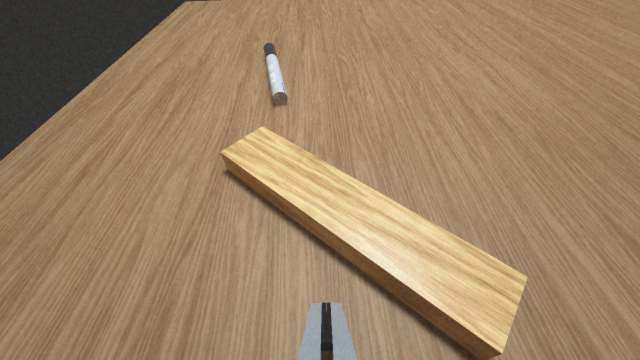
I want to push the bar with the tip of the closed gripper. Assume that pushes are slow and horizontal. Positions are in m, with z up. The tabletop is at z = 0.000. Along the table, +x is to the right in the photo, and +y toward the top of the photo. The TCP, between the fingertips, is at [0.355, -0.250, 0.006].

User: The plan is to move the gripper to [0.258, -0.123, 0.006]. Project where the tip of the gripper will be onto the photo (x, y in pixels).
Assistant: [212, 152]

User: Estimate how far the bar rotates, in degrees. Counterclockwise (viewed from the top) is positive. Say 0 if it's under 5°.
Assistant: 0

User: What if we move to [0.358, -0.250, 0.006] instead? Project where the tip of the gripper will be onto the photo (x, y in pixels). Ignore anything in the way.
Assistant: [331, 305]
